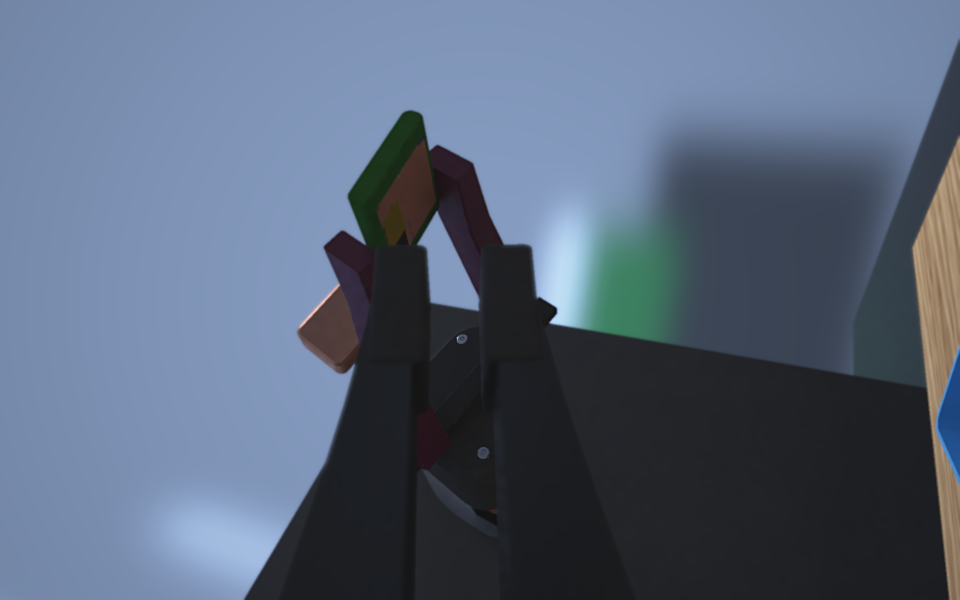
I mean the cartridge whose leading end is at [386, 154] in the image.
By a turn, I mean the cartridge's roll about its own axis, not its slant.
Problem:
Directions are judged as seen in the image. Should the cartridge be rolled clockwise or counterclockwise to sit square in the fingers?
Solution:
Clockwise
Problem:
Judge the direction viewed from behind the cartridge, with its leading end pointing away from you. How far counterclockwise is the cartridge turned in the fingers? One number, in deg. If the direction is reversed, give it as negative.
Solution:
-16
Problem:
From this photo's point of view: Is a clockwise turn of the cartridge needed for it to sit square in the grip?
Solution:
Yes
